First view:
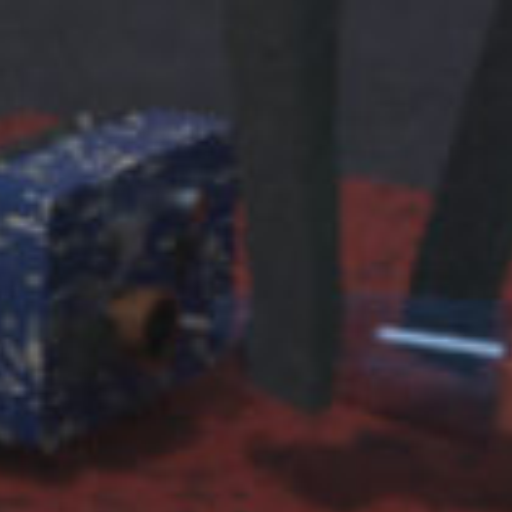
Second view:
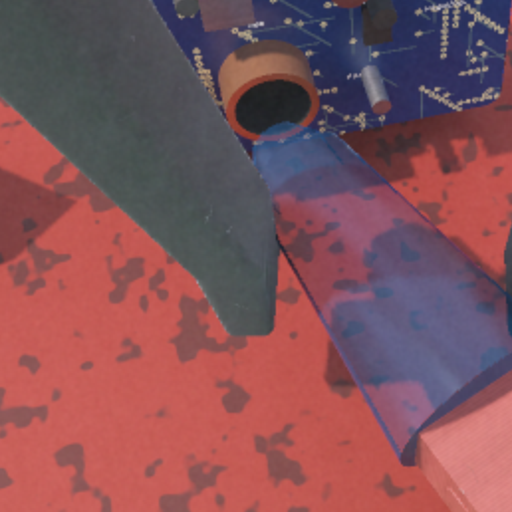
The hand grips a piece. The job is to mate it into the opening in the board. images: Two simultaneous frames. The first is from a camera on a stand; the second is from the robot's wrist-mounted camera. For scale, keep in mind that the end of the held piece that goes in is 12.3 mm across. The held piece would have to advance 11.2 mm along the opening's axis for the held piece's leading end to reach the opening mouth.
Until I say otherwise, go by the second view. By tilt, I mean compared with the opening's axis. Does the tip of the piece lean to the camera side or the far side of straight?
It leans to the camera side, by 7°.

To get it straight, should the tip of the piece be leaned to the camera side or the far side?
Lean it 7° to the far side.

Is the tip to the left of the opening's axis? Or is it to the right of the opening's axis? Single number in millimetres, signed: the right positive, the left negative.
-1.1

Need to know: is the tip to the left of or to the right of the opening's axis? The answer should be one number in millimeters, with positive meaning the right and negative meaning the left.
-1.1

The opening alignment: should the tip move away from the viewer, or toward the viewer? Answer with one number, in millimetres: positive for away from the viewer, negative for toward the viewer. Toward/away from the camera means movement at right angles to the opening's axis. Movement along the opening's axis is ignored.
4.8

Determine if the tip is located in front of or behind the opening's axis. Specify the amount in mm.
4.8 mm in front

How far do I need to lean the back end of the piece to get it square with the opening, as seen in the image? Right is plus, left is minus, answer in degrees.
-20°

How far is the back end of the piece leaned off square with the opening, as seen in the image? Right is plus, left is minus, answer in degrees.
20°

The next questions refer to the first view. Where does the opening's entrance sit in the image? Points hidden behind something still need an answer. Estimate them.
[160, 332]

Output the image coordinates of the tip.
[211, 321]

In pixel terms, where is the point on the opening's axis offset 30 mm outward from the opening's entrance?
[307, 365]

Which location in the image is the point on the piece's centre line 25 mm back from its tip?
[349, 348]

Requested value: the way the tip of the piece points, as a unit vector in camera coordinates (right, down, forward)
[-0.95, -0.15, 0.26]

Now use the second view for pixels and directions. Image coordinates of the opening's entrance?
[273, 108]

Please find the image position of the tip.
[274, 141]

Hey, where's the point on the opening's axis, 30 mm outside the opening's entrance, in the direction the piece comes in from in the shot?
[312, 255]

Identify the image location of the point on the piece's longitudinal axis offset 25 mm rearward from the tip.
[368, 260]

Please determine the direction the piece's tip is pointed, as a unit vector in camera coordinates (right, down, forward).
[-0.59, -0.73, 0.34]

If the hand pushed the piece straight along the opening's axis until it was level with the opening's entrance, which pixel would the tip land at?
[261, 89]

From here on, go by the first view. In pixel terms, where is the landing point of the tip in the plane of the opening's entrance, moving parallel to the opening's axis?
[157, 309]
